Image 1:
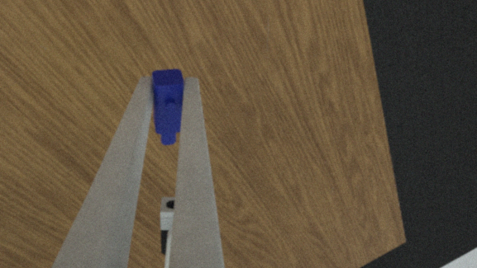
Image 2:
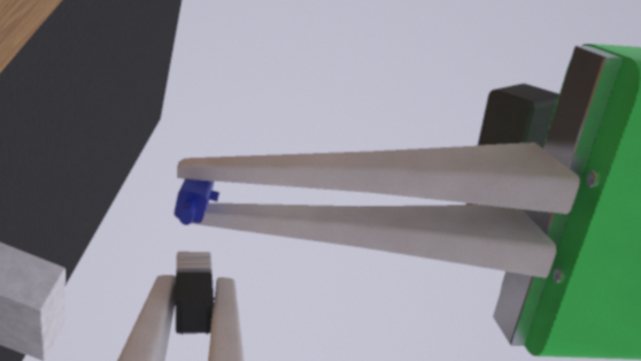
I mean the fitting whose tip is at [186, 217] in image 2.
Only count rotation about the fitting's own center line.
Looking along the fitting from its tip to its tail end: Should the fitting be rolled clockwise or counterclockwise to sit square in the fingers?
Counterclockwise
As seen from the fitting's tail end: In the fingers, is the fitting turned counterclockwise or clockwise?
Counterclockwise
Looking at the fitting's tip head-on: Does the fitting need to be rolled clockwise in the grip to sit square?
No
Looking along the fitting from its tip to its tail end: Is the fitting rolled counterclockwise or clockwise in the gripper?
Clockwise
